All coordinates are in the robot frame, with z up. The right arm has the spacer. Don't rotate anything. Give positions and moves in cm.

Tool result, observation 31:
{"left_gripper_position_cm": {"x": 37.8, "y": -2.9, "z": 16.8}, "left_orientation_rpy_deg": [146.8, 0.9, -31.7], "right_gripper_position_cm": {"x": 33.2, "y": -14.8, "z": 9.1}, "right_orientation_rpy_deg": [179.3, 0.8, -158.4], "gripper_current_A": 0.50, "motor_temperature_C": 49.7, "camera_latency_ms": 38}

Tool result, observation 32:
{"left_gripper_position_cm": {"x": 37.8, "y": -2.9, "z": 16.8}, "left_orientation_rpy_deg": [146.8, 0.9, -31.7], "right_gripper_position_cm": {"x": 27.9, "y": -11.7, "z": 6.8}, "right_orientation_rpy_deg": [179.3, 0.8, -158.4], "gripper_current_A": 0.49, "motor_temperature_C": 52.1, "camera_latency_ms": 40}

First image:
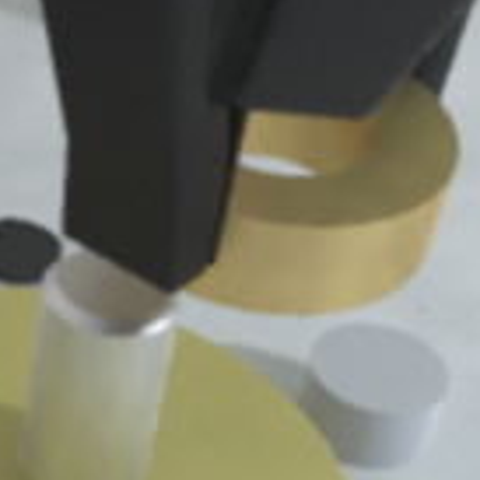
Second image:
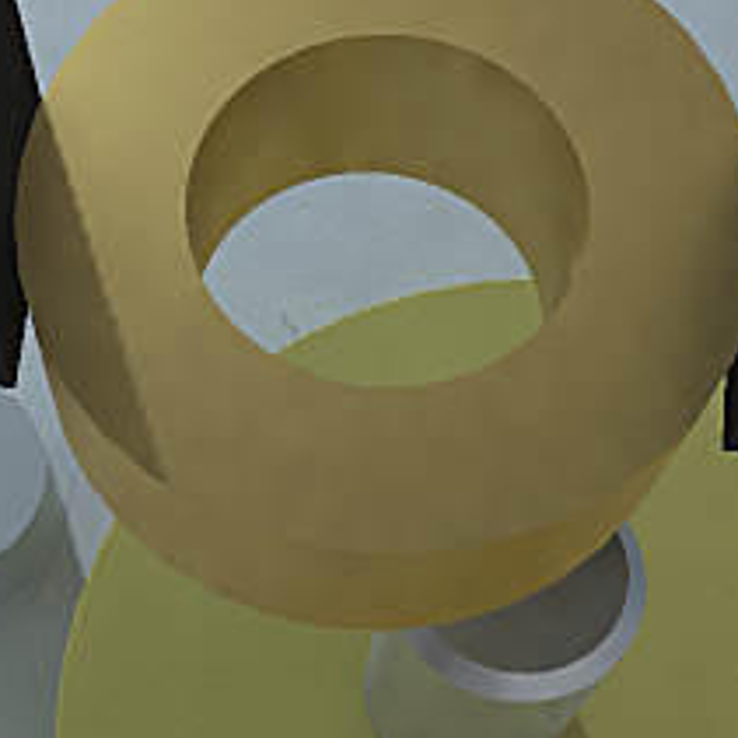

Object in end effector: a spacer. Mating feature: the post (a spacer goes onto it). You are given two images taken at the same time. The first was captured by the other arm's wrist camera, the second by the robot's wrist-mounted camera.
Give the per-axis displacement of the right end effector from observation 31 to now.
{"x": -5.3, "y": 3.1, "z": -2.3}
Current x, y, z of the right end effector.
{"x": 27.9, "y": -11.7, "z": 6.8}
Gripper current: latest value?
0.49 A
